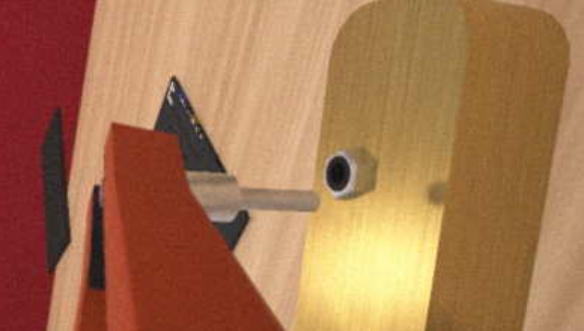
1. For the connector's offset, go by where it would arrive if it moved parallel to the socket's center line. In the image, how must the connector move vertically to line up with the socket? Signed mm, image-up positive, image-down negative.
+6 mm
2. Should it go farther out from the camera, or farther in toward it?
Farther out from the camera, 7 mm.
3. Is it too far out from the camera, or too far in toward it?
Too far in toward the camera, 7 mm.
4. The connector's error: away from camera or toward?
Toward the camera.
